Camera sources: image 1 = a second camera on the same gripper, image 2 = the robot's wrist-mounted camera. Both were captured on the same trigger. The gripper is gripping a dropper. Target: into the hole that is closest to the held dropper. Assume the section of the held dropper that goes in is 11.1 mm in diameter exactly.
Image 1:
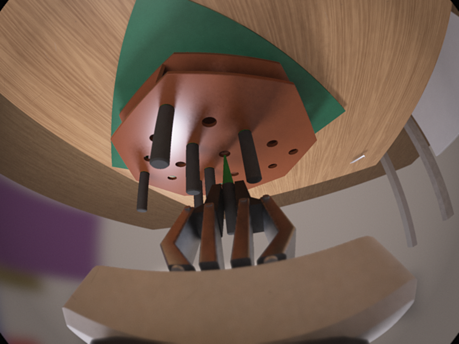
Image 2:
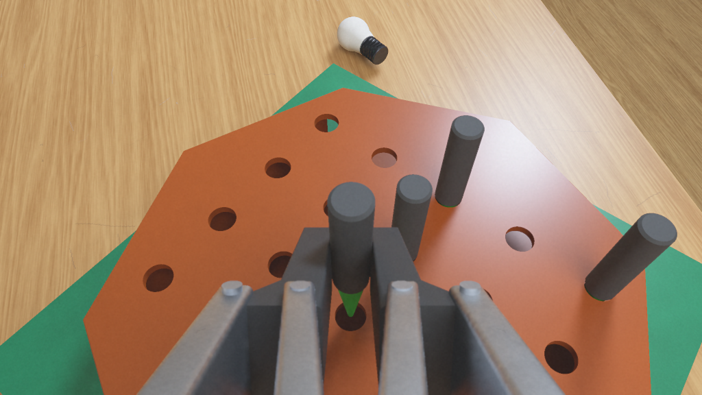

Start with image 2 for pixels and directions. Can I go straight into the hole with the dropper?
Yes. It's lined up and straight, so push it straight in.
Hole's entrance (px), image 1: (224, 154)
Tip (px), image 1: (224, 155)
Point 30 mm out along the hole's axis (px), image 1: (227, 179)
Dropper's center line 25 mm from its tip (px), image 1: (227, 177)
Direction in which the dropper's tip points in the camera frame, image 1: [-0.11, -0.88, 0.45]
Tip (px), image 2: (350, 314)
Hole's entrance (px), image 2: (350, 315)
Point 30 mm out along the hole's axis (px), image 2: (350, 284)
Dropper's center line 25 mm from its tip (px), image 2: (350, 287)
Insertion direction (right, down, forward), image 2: [0.00, 0.56, 0.83]
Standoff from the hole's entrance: 2.1 mm
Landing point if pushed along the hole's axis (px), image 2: (350, 316)
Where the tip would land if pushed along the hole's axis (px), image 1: (224, 154)
